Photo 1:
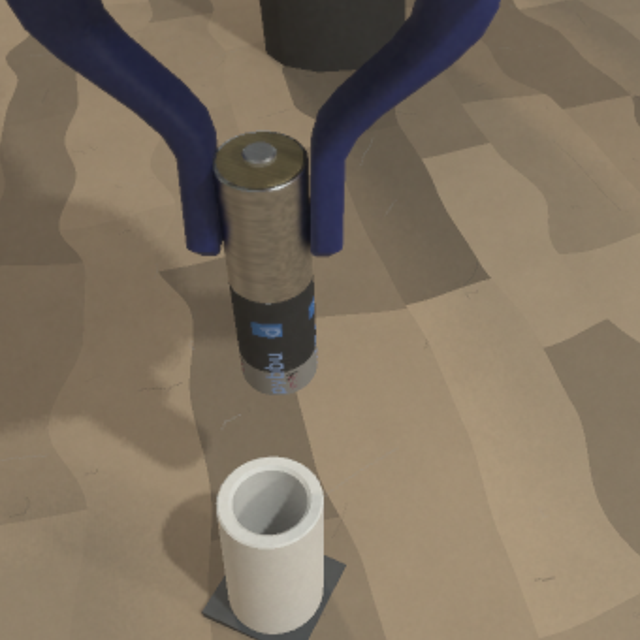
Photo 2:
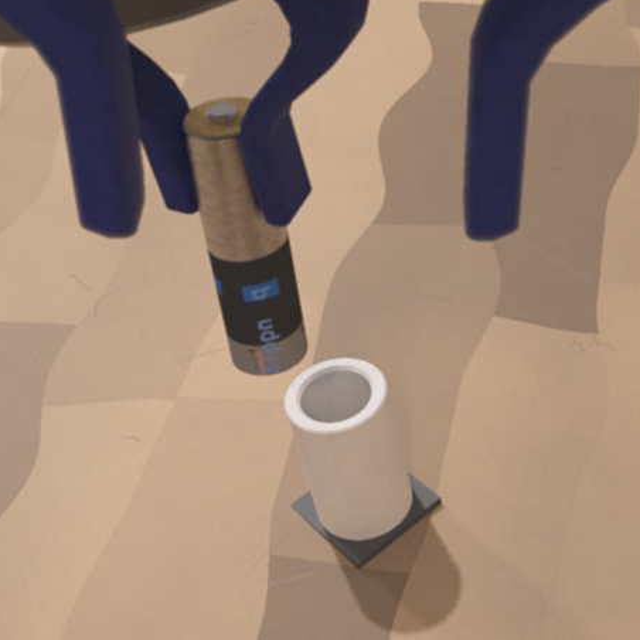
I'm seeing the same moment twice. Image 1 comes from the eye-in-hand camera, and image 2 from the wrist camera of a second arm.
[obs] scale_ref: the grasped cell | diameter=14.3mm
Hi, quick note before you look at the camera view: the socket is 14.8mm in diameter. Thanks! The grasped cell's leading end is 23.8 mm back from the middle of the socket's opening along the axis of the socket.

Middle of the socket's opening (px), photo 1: (269, 499)
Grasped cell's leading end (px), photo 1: (279, 365)
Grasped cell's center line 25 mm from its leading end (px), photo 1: (271, 275)
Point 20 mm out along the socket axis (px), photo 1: (265, 434)
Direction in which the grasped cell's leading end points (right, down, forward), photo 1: [-0.01, 0.70, 0.72]
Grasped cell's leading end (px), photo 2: (270, 352)
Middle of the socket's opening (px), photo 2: (335, 393)
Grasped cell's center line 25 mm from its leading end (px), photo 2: (248, 241)
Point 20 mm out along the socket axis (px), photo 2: (315, 321)
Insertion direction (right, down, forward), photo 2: [0.14, 0.76, 0.64]
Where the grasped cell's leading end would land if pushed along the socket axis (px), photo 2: (296, 439)
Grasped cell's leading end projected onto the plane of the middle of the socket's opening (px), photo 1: (283, 444)
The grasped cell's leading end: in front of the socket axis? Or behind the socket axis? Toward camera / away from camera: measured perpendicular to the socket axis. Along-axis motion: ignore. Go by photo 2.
In front
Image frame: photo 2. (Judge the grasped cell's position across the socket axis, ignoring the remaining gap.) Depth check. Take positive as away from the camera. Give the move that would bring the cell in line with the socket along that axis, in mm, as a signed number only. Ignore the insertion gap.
+9.3
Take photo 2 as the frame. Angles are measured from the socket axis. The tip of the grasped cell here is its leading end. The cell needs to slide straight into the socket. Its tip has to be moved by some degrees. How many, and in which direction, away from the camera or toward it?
4 degrees, away from the camera.
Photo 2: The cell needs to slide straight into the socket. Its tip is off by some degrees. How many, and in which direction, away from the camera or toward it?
4 degrees, toward the camera.
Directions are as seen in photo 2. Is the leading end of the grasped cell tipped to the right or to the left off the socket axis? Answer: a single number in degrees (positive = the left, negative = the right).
4
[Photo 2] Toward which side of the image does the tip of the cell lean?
Left
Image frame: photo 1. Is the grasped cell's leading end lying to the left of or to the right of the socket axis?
Right
